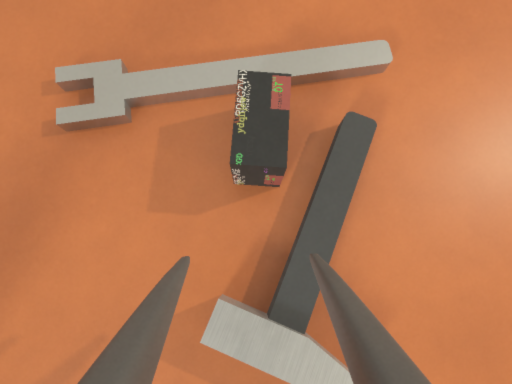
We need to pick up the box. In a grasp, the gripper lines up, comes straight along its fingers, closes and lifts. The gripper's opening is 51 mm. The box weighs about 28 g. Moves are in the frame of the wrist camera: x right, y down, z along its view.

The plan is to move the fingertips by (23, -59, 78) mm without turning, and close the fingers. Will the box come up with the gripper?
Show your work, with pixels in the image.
Open fingertips: (249, 148) and (323, 147)
Their height above the table: 31 mm
Way in: a finger hits the box at (247, 156).
Answer: No

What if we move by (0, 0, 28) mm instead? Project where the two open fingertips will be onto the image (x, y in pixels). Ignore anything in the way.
(201, 247) and (300, 245)

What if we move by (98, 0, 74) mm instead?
(360, 234) and (435, 233)
